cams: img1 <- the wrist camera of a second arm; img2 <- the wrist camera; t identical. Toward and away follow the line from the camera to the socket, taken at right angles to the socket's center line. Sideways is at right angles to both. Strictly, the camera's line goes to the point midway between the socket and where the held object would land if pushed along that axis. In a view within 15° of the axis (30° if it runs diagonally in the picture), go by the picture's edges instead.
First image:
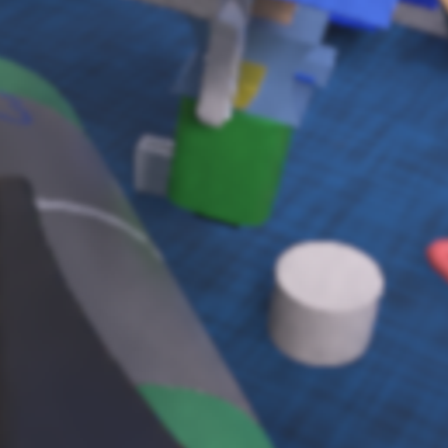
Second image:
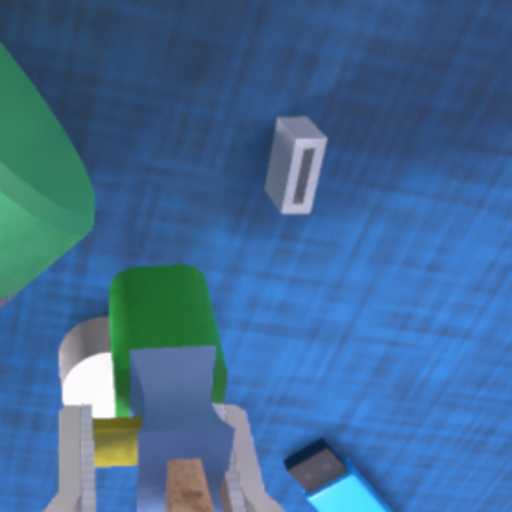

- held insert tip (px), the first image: (216, 220)
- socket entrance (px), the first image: (168, 148)
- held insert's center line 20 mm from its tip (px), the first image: (232, 143)
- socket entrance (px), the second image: (303, 177)
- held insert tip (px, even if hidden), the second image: (152, 287)
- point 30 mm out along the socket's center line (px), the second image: (365, 254)
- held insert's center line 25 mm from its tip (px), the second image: (165, 373)
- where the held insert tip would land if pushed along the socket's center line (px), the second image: (150, 279)
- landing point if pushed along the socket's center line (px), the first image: (215, 233)

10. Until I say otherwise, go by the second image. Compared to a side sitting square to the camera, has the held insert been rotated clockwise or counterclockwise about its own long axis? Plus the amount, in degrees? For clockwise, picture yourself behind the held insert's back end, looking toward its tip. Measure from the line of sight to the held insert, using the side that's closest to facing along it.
clockwise, 8°

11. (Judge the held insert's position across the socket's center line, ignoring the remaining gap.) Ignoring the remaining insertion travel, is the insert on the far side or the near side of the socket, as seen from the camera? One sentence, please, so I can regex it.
It is on the far side.

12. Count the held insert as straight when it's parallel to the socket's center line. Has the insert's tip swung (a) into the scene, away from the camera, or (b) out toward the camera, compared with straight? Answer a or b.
b

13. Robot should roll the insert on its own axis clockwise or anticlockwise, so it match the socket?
clockwise

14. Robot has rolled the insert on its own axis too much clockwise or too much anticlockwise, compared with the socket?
anticlockwise

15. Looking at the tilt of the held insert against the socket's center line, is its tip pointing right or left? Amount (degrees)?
right, 6°

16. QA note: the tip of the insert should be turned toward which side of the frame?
Left

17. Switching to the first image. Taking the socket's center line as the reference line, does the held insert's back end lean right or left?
right

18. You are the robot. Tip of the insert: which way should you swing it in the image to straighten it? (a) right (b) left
a

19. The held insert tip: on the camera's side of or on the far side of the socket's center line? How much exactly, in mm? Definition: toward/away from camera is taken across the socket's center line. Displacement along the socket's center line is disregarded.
camera's side, 31.3 mm

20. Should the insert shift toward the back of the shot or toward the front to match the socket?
Toward the back
